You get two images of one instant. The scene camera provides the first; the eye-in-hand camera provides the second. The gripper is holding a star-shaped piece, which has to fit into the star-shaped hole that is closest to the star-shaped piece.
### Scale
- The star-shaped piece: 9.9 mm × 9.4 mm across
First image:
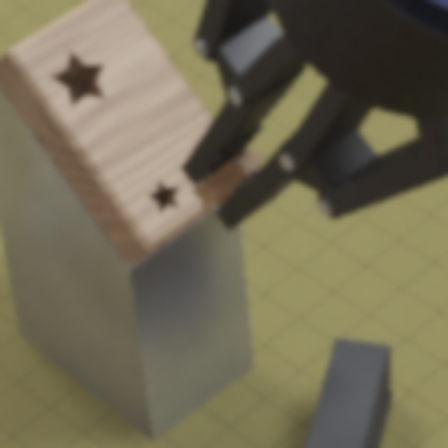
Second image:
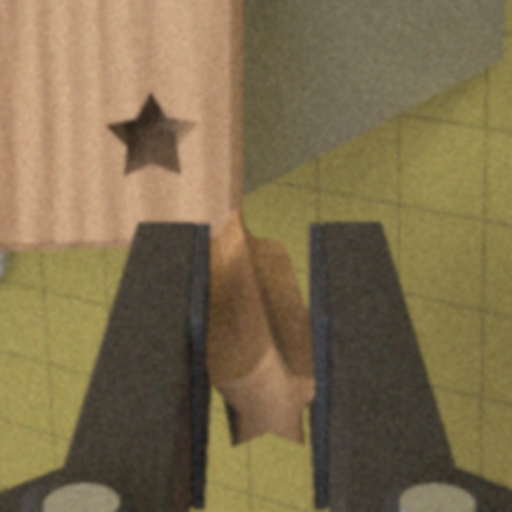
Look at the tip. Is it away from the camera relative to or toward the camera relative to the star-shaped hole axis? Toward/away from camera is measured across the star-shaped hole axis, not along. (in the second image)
Away

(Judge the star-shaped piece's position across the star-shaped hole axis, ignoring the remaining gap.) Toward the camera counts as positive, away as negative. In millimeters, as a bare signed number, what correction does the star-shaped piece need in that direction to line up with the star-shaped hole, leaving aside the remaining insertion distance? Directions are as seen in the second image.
3.7

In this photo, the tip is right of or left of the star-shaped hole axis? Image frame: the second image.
Right

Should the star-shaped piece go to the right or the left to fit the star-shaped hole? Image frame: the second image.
It should go to the left.

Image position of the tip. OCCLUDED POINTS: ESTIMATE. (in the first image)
[207, 193]

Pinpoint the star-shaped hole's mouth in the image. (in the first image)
[165, 196]

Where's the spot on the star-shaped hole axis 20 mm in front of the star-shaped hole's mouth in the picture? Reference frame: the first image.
[188, 176]

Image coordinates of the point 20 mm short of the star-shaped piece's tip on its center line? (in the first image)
[233, 174]

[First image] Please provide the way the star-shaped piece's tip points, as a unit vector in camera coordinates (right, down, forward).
[-0.37, 0.32, 0.87]

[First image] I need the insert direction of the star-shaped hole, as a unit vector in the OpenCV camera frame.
[-0.35, 0.34, 0.87]

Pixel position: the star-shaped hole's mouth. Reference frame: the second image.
[151, 138]

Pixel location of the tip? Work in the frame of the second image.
[234, 255]

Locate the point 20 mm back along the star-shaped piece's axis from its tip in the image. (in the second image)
[255, 341]

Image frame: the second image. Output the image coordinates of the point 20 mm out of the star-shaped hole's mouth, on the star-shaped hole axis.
[157, 199]

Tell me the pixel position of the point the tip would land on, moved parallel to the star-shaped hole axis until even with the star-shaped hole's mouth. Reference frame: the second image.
[215, 160]

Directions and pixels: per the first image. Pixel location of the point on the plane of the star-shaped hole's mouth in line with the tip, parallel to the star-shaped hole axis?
[172, 221]

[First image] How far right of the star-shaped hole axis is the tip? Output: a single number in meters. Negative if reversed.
0.0023

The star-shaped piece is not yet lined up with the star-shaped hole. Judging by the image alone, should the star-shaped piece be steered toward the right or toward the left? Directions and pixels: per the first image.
Toward the left
